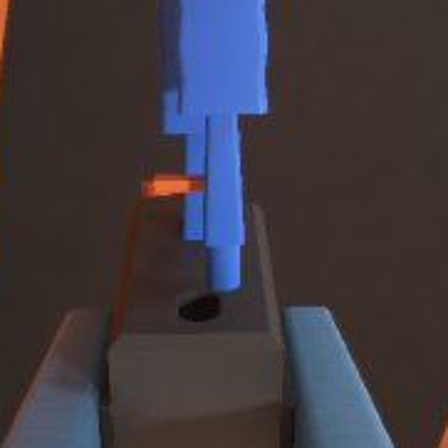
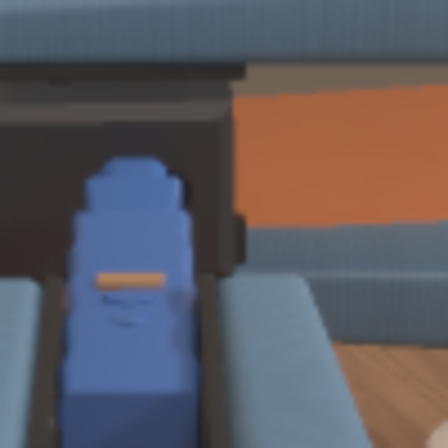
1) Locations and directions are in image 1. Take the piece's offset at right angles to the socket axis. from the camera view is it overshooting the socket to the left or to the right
to the right
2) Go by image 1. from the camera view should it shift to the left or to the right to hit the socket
to the left
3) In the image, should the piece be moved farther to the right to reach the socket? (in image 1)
No
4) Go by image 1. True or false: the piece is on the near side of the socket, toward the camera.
False
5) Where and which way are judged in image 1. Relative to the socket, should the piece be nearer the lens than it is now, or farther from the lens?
Nearer
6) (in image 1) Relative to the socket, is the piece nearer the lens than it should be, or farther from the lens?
Farther
